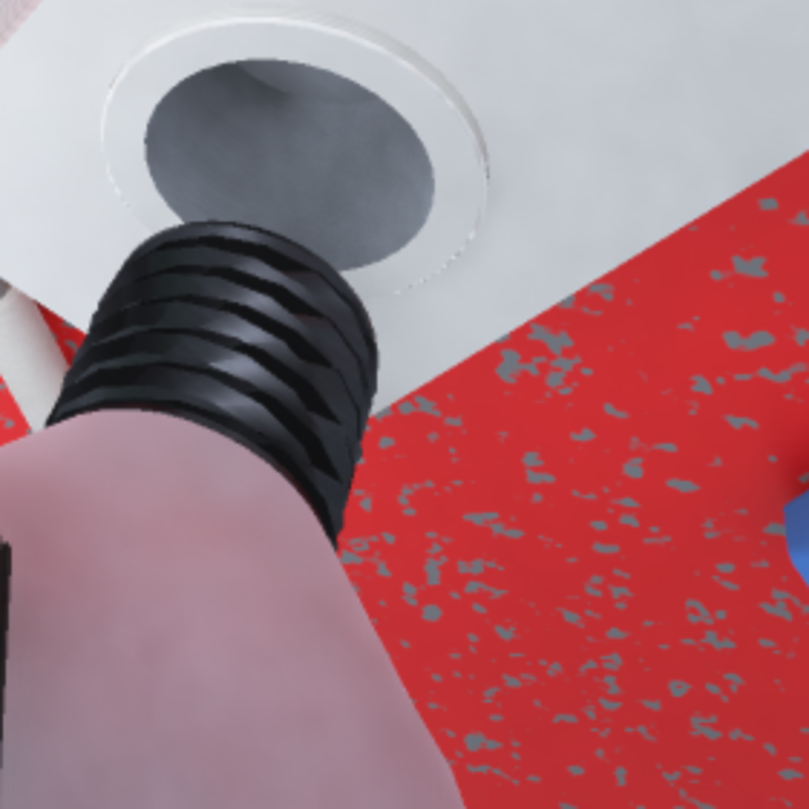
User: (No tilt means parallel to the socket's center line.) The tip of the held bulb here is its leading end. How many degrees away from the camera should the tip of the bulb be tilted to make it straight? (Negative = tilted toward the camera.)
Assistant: -8.4°
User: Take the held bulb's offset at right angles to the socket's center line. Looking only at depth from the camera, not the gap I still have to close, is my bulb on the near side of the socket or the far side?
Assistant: It's on the far side.
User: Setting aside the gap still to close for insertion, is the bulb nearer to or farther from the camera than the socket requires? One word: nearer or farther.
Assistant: farther
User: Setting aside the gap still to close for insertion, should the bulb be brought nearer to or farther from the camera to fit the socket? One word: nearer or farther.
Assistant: nearer
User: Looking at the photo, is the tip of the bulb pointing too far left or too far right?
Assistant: It's pointing too far right.
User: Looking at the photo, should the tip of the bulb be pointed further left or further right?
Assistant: It should be pointed further left.
